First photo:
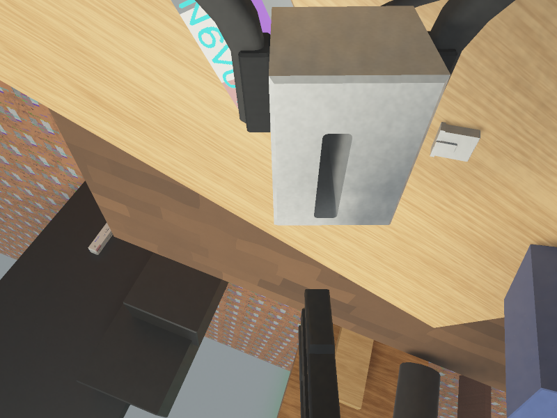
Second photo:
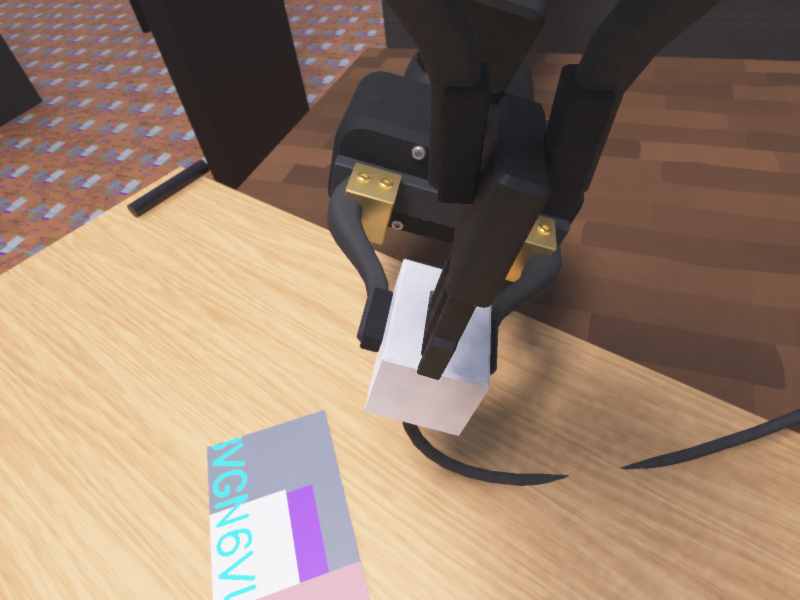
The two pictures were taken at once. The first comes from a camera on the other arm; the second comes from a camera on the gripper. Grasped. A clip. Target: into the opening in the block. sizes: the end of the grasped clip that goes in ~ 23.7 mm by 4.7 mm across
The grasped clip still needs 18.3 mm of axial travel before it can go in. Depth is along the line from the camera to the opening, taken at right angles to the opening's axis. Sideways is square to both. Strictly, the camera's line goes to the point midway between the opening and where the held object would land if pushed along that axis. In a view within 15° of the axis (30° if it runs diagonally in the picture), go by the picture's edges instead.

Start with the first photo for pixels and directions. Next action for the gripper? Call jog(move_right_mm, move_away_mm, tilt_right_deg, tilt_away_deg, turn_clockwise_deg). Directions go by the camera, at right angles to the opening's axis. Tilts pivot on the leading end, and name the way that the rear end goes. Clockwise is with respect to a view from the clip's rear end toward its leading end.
jog(5.9, -20.5, 0, 0, -2)
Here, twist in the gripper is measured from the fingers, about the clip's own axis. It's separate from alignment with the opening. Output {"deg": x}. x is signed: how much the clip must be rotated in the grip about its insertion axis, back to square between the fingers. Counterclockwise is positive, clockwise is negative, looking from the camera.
{"deg": 6.0}
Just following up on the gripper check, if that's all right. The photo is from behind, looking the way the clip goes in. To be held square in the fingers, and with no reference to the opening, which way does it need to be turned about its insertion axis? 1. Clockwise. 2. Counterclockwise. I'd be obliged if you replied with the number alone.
2
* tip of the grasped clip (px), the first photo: (312, 311)
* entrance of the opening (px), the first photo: (330, 181)
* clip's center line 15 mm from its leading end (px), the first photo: (316, 388)
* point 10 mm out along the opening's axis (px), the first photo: (335, 221)
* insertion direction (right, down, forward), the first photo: [0.01, -0.78, 0.62]
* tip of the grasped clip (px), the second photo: (434, 336)
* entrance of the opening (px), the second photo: (435, 323)
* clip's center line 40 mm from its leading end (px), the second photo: (506, 175)
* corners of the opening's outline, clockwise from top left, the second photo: (430, 289), (448, 294), (440, 361), (420, 356)
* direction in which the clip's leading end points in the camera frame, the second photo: [-0.23, 0.67, 0.71]
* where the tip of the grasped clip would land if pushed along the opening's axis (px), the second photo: (413, 384)
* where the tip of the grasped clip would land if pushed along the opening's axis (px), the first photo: (308, 239)
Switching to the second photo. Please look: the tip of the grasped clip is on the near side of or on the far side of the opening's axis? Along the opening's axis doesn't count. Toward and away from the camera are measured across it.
near side
